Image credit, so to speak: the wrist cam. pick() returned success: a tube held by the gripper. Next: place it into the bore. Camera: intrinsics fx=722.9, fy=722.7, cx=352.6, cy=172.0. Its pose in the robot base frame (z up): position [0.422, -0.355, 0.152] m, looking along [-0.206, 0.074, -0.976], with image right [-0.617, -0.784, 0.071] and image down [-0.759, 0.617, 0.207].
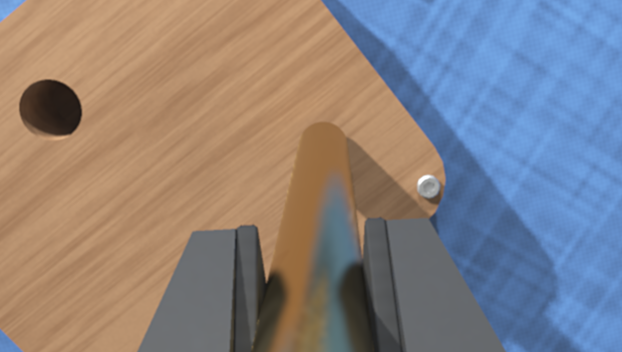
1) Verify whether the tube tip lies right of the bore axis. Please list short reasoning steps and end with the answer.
Tip at (323, 146), bore at (50, 110)
Gap along the axis ≈ 2.0 mm
Pushed straight in, it lands at (322, 144)
Its miss has a component of 270.4 px right
Scale that way ≈ 5.57 px/mm
Offset = 270.4 / 5.57 = 48.5 mm
Answer: Yes
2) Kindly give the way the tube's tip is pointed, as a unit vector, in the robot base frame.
[-0.01, -0.04, -1.00]
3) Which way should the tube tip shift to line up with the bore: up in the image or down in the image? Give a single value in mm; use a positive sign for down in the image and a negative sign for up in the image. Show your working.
Tip at (323, 146), bore at (50, 110)
Gap along the axis ≈ 2.0 mm
Pushed straight in, it lands at (322, 144)
Its miss has a component of 36.9 px down in the image
Scale that way ≈ 5.45 px/mm
Offset = 36.9 / 5.45 = 6.8 mm
Answer: -6.8
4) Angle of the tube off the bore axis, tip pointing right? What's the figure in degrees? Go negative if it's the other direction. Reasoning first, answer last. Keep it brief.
Tip at (323, 146)
50 mm back along its center line: (319, 228)
If it were straight, that would be at (336, 220)
The difference has a component of 17.3 px left
At about 8.69 px/mm, that's 17.3 / 8.69 = 2.0 mm
Its tail end leans asin(2.0 / 50) = 2° that way, so its tip points right
Answer: 2
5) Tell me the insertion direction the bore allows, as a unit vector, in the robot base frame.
[0.00, 0.00, -1.00]
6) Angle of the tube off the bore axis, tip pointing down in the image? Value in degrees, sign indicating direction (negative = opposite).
-1
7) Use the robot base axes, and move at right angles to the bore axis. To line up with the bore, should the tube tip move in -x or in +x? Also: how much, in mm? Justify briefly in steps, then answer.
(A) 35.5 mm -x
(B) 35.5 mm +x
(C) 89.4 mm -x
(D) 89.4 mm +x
Move right ≈ -48.6 mm, along [-0.62, -0.79, 0.00]
Move down in the image ≈ -6.8 mm, along [-0.79, 0.62, 0.00]
x: -48.6 × -0.62 + -6.8 × -0.79 = 35.5 mm
Answer: B
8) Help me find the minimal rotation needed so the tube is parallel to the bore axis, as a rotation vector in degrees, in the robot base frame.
[2, -1, 0]
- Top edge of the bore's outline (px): (48, 79)
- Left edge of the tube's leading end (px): (298, 146)
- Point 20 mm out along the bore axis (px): (6, 126)
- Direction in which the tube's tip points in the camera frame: [-0.03, -0.22, 0.97]
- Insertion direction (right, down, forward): [-0.07, -0.21, 0.98]
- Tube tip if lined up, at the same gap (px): (46, 111)
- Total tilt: 2°
